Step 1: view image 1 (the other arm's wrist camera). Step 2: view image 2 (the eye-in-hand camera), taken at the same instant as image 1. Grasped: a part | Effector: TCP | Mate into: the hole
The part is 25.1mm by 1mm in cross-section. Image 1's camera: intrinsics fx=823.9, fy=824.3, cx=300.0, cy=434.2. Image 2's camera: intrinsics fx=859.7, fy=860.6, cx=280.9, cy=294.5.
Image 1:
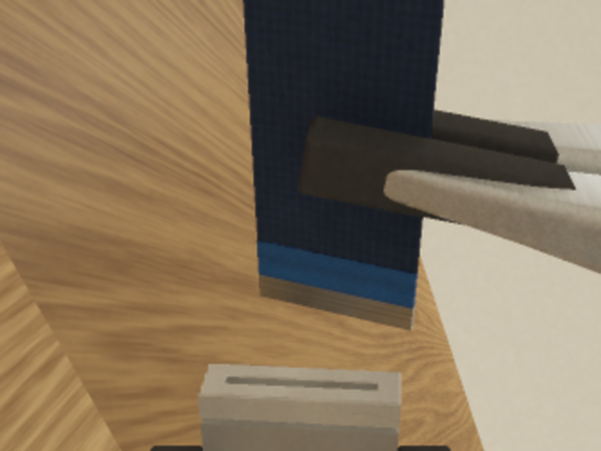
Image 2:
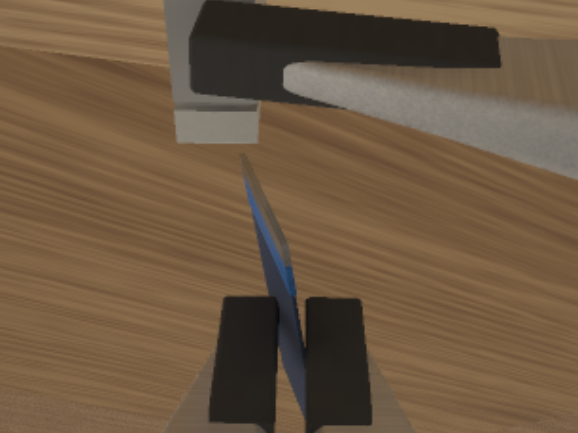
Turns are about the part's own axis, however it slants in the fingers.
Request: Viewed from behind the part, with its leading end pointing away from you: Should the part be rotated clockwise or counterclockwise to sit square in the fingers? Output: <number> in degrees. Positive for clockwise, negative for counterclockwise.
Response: -17
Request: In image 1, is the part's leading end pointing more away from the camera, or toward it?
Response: away
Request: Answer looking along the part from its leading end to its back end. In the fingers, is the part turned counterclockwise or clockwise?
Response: counterclockwise
